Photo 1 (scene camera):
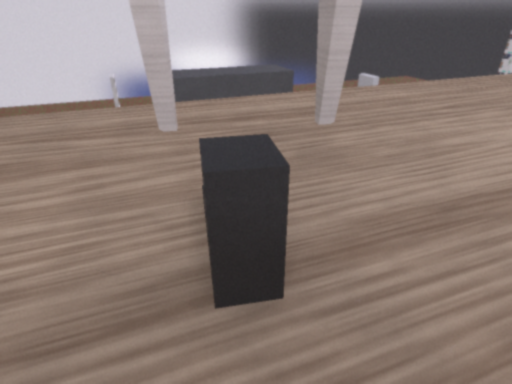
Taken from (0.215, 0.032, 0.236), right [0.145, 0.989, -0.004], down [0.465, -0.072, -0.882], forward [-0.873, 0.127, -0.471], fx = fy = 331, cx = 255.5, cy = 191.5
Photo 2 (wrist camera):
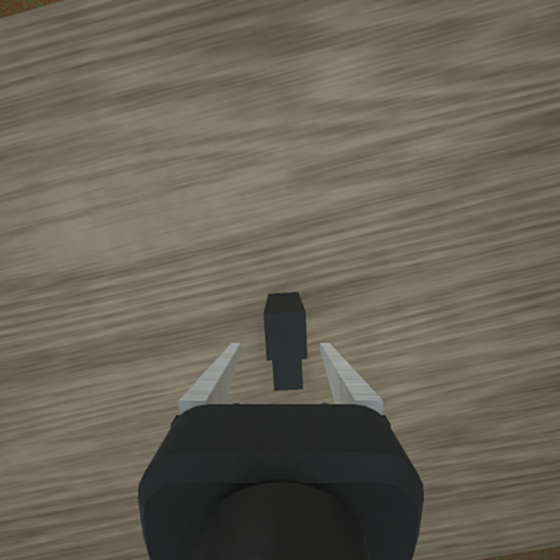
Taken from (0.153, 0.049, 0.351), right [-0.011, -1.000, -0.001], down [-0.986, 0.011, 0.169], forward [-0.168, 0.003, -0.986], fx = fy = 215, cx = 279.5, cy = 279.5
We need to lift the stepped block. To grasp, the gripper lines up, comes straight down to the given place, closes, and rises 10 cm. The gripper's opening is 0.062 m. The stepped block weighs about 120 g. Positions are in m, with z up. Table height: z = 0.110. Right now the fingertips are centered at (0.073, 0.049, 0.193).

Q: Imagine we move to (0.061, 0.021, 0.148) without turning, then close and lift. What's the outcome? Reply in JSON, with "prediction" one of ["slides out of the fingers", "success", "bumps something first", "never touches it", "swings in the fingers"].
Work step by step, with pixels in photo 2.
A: Open fingertips: (277, 335) and (339, 335)
Their height above the table: 0.038 m
Way in: a finger hits the stepped block at (276, 355).
Answer: {"prediction": "bumps something first"}

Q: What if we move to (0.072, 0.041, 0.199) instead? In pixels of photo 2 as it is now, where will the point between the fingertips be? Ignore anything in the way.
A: (290, 351)

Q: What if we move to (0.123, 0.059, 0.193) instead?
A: (266, 283)

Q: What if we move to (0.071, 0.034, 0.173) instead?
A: (297, 337)

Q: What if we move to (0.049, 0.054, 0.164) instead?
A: (275, 354)
